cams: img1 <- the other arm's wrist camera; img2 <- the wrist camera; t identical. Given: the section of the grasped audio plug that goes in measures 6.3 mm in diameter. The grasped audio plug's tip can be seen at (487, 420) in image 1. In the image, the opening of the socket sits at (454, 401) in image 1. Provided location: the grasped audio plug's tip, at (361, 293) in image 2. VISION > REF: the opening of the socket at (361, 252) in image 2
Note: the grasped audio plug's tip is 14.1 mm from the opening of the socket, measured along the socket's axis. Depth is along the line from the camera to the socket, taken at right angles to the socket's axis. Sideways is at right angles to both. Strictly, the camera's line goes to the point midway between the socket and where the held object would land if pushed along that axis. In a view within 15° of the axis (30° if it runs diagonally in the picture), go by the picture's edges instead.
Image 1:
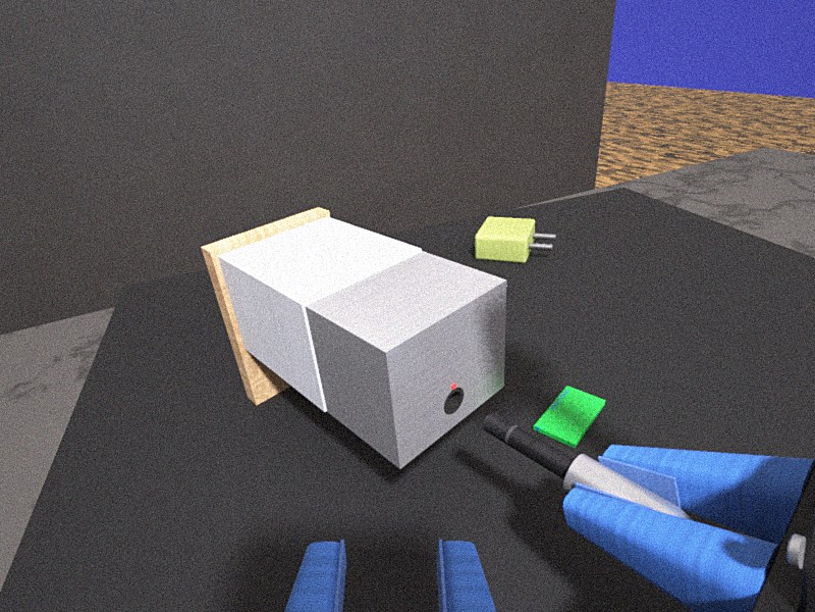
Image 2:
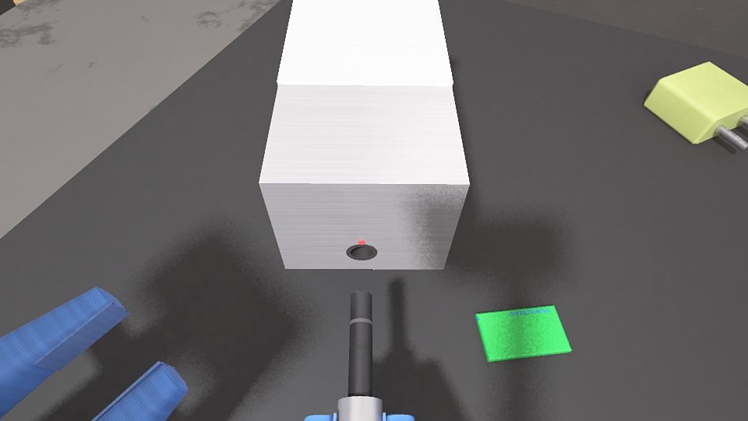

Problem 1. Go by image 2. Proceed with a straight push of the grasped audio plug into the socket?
Yes. It's lined up and straight, so push it straight in.
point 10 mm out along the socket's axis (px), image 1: (477, 414)
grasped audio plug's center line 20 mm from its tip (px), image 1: (542, 453)
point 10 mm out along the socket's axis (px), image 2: (361, 281)
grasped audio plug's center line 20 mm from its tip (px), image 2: (360, 361)
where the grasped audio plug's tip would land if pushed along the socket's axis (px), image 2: (361, 252)
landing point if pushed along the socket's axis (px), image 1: (454, 401)
